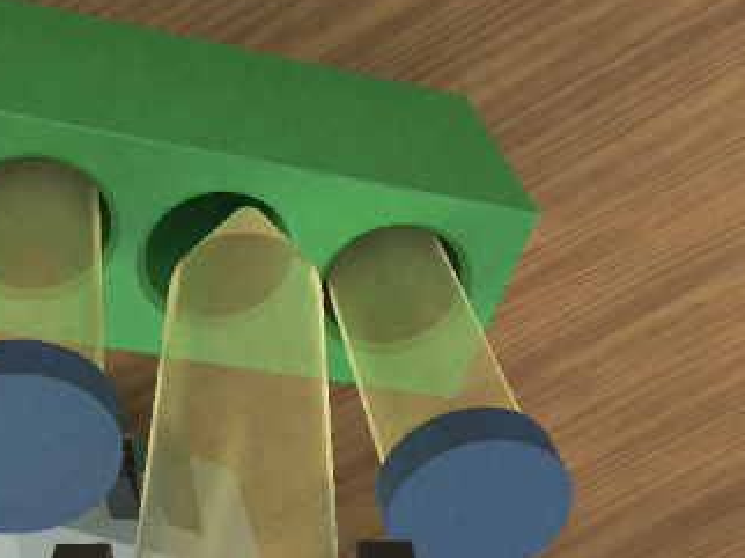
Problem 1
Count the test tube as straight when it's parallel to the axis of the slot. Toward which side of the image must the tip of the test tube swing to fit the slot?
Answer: Left
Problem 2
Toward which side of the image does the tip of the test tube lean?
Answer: Right
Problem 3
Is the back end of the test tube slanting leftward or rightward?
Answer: It slants leftward.
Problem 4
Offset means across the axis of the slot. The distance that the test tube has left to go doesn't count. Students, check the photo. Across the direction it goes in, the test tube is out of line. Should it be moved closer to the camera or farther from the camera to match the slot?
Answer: Farther
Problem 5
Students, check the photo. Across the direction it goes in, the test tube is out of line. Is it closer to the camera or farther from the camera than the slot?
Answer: Closer
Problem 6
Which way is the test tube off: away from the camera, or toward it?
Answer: toward
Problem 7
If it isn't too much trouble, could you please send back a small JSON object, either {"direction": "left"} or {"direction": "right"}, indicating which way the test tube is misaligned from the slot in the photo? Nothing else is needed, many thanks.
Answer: {"direction": "right"}
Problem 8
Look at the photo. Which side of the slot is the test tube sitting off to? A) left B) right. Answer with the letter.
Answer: B
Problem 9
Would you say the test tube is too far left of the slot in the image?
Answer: No
